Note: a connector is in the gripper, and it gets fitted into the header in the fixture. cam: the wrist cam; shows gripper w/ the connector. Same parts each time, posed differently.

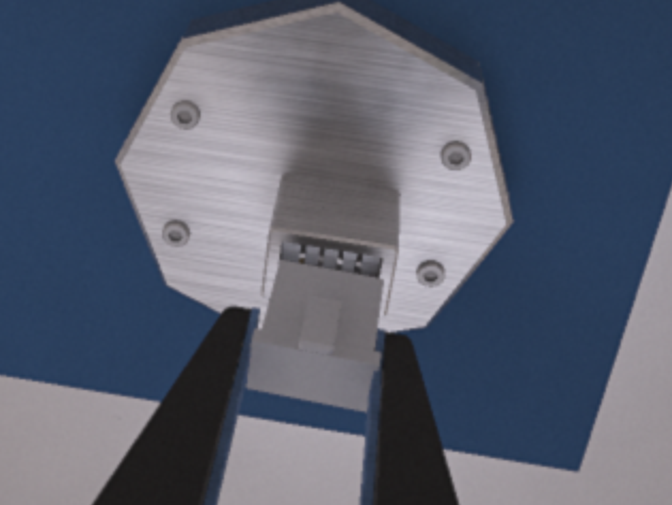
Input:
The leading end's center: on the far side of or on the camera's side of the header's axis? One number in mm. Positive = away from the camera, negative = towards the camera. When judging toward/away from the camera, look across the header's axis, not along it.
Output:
-2

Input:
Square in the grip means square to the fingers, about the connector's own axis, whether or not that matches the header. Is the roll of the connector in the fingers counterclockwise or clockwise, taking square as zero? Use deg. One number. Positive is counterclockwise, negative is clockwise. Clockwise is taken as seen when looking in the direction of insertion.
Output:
0

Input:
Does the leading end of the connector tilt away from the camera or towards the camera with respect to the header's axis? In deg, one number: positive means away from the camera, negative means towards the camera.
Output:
-8

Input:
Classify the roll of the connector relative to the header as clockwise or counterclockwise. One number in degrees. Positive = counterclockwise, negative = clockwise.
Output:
0

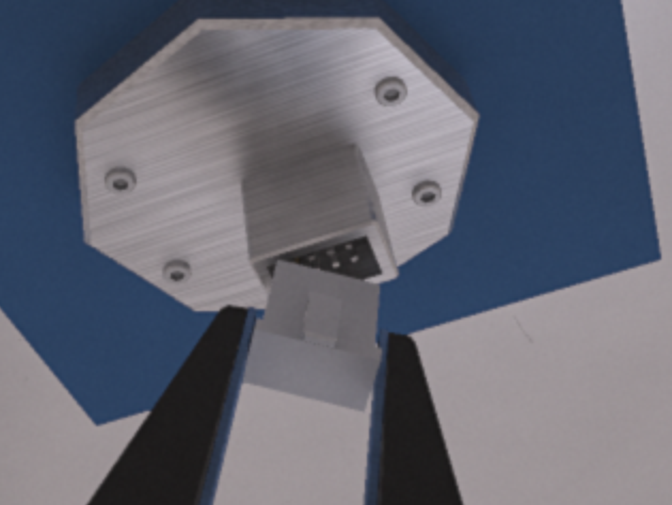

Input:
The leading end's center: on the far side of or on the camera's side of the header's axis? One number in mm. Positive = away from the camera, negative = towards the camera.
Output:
1

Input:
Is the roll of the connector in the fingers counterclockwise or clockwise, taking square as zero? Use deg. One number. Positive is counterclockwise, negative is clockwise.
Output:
-5

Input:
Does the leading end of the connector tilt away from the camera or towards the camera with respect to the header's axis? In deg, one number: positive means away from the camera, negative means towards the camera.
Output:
14

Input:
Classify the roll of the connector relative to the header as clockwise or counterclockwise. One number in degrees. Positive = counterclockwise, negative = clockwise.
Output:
-30

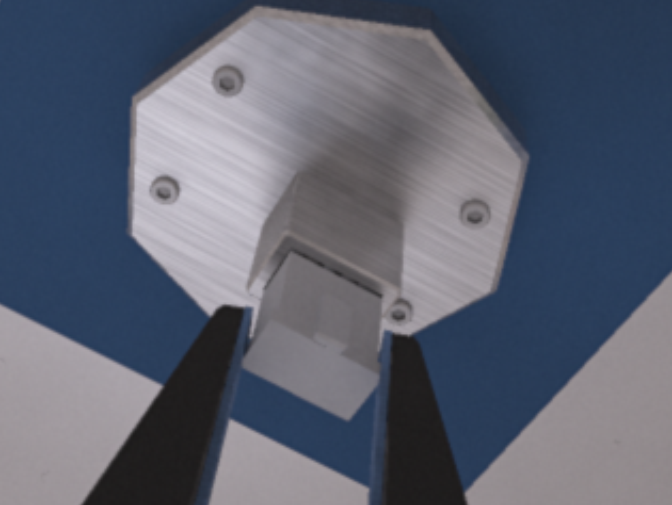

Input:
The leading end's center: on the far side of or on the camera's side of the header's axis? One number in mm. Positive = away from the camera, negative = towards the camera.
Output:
0

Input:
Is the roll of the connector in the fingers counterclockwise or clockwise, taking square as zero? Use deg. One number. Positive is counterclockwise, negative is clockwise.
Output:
-22

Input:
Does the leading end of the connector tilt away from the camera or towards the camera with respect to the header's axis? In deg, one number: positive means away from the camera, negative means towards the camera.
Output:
0

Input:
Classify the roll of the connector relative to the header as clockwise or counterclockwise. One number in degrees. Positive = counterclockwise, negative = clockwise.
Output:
0

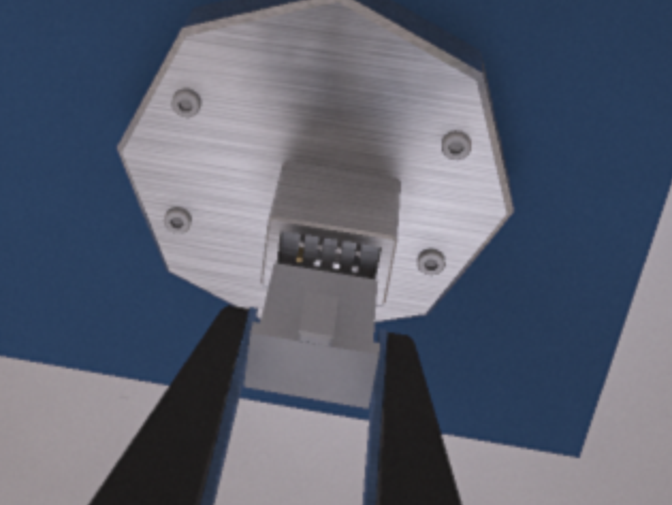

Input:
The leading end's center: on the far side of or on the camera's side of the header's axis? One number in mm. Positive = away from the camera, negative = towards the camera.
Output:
0

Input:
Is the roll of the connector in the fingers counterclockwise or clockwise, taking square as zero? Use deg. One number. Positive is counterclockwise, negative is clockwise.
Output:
0

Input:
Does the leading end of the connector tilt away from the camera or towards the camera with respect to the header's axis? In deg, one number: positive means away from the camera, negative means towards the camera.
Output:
0

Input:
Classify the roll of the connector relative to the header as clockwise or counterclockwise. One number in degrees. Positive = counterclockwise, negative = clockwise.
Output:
0

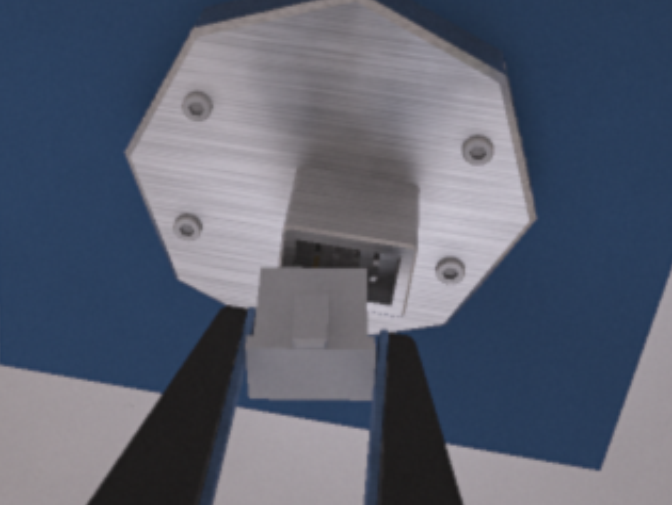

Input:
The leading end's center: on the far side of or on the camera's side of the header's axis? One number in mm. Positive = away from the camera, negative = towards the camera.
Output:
2

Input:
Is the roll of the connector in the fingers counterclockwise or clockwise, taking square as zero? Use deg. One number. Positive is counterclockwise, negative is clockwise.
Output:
8

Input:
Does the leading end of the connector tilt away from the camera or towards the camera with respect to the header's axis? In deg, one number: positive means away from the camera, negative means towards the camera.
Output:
-4

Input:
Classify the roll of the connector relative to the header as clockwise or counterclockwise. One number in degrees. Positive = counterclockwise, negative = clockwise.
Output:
8

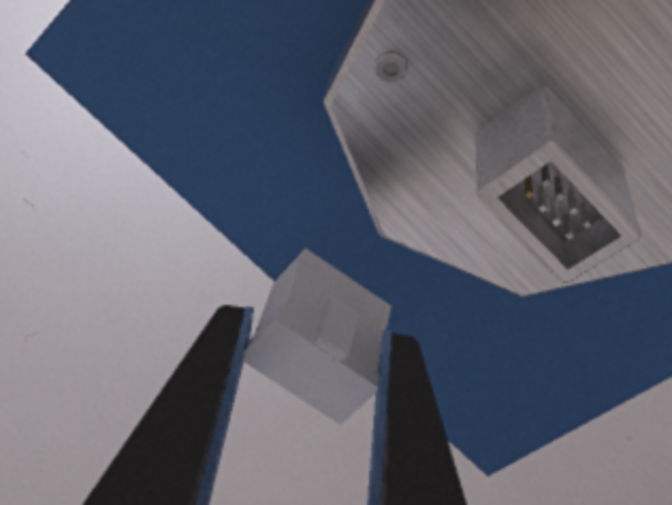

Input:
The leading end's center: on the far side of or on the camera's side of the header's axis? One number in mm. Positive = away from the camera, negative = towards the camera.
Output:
12

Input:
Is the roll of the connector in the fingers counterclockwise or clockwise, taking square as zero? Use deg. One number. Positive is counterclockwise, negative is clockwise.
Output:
-27

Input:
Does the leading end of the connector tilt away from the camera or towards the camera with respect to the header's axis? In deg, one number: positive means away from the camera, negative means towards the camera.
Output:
-2

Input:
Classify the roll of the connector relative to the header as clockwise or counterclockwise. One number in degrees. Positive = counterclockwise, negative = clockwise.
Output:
12

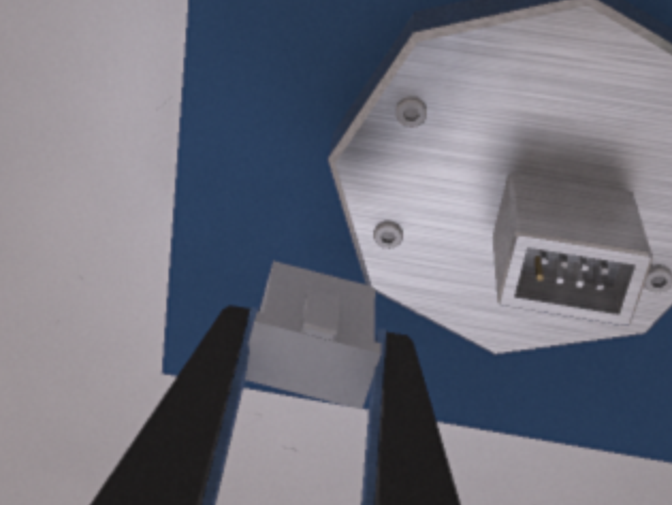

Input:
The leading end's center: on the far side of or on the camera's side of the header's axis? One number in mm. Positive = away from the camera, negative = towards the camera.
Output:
0

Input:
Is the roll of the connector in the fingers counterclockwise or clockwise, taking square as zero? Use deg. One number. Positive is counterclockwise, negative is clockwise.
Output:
-7

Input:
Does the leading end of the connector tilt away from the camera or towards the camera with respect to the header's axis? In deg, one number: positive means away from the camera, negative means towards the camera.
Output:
5

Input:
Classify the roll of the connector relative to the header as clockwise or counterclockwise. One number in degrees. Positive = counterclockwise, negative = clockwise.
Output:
-7

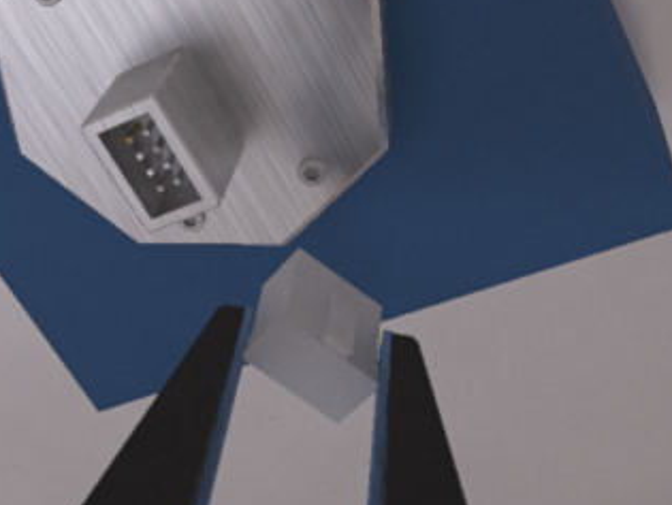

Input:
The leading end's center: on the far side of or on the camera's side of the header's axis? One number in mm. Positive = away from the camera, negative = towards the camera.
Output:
8

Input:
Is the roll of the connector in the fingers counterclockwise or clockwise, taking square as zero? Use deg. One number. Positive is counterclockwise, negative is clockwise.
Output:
-31

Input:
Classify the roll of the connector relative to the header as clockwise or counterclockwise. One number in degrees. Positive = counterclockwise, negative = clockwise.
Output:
24
